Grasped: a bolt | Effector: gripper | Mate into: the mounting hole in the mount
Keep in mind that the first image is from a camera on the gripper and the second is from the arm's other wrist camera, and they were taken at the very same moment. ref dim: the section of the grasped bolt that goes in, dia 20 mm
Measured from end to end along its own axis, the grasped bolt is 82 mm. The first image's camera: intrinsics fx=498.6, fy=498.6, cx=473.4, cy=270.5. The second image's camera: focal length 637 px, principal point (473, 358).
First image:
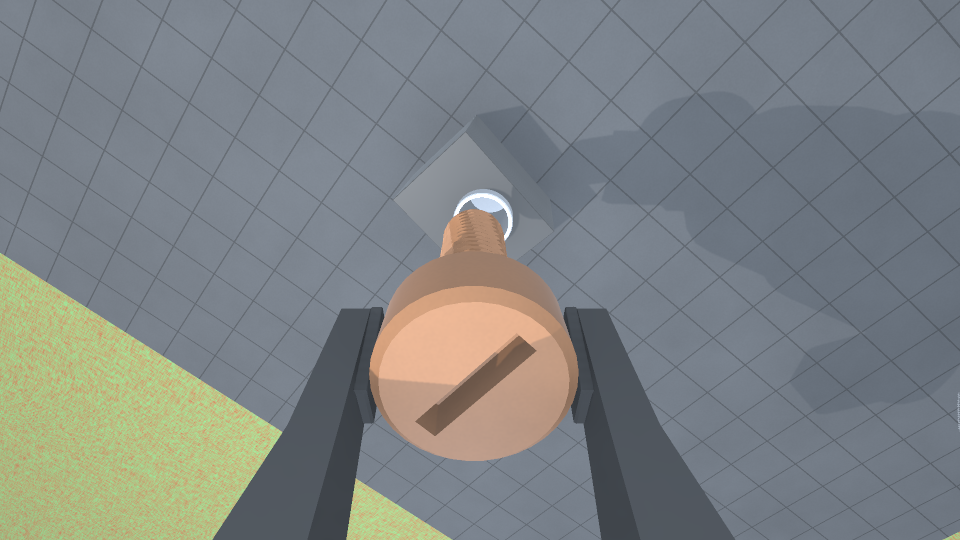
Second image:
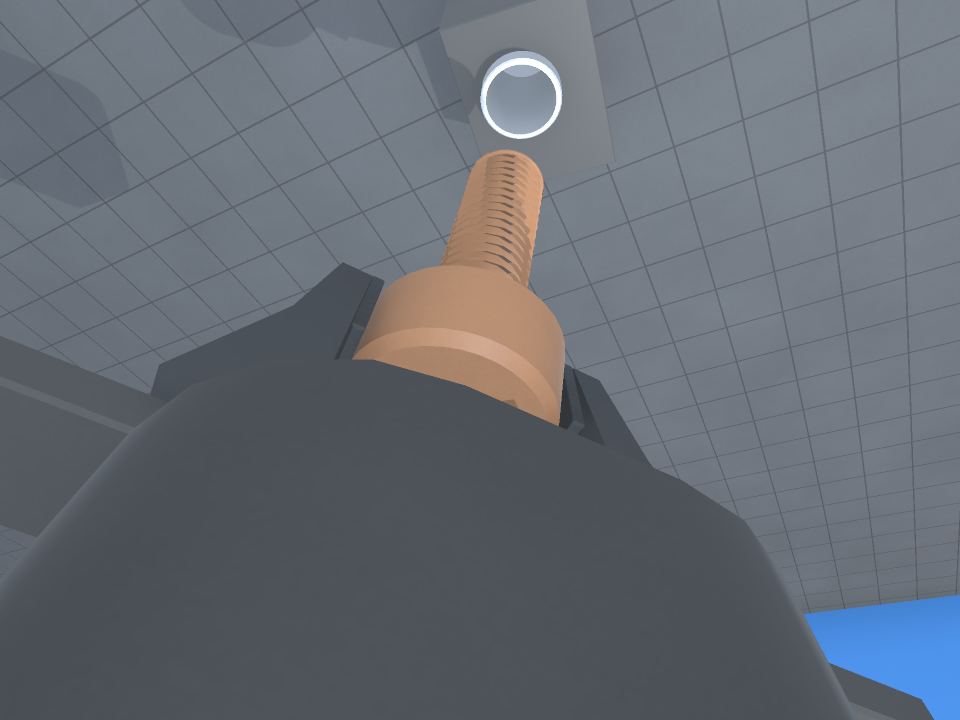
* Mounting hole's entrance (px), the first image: (482, 222)
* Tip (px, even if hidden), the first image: (473, 236)
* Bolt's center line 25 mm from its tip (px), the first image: (473, 265)
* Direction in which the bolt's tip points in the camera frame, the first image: [0.00, -0.39, 0.92]
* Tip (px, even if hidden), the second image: (507, 183)
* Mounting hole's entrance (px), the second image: (521, 100)
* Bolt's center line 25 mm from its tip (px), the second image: (493, 235)
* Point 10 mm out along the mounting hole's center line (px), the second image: (520, 115)
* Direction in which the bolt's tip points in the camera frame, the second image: [0.16, -0.69, 0.71]
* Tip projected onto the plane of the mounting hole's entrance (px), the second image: (510, 122)
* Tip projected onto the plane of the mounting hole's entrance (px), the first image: (482, 204)
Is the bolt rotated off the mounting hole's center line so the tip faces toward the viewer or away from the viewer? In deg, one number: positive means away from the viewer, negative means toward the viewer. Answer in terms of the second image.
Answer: 1
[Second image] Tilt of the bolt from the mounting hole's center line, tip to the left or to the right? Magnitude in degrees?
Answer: Right, 6°
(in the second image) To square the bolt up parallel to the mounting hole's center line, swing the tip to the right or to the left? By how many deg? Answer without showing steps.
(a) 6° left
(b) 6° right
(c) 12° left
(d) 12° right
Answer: a
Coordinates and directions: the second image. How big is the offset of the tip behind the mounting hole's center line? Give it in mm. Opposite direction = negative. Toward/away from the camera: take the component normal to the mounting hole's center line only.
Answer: 6.6
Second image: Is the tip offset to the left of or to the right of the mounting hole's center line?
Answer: Left
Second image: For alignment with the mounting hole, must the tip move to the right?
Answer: Yes
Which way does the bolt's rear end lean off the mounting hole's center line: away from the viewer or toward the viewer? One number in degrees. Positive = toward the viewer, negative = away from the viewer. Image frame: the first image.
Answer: 3
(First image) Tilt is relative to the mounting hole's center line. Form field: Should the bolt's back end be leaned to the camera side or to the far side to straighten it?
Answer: The back end should be leaned 3° to the far side.
